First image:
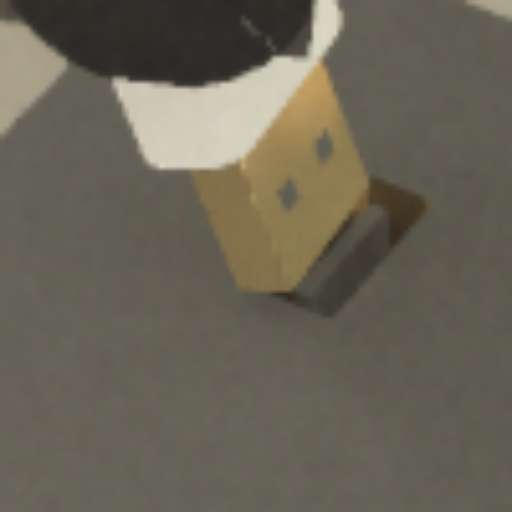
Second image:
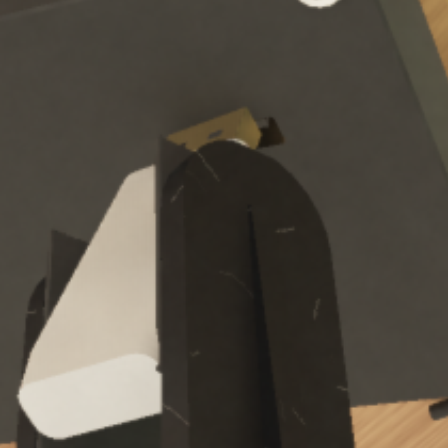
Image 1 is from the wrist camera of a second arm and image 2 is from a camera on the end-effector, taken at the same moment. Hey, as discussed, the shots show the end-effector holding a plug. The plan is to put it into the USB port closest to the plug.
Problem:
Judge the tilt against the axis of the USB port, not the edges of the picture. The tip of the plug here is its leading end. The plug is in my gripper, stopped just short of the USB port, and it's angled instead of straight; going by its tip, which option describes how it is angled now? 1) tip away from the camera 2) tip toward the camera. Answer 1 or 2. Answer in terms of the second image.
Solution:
1
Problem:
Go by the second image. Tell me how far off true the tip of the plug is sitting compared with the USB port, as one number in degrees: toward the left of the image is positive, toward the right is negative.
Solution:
-7°
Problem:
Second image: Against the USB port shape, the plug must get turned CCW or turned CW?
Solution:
CW
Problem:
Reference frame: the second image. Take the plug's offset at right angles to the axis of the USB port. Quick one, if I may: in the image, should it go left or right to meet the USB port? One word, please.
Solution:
right
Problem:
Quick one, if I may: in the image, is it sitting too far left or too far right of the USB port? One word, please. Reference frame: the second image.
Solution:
left
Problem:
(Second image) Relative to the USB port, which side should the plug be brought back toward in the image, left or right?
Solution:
Right
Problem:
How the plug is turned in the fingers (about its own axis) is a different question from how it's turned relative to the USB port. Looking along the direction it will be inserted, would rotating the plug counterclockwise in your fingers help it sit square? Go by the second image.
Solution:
Yes
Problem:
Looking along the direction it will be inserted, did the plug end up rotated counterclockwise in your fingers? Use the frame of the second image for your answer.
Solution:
No
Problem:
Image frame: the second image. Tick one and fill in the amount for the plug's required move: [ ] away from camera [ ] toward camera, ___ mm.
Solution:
Away from camera, 1 mm
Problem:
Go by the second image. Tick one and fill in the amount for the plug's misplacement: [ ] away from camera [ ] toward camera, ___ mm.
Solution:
Toward camera, 1 mm
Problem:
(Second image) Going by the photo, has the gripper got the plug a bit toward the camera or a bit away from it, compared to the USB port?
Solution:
A bit toward the camera, 1 mm.
